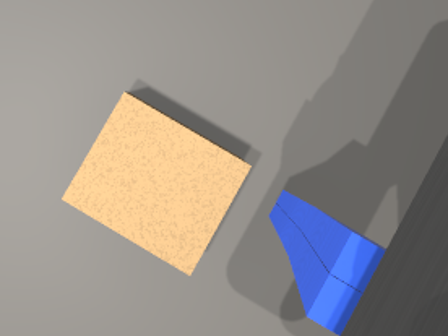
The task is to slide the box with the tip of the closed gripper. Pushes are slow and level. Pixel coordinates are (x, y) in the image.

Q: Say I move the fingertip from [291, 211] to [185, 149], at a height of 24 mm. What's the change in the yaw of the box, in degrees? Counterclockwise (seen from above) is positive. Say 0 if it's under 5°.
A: 22
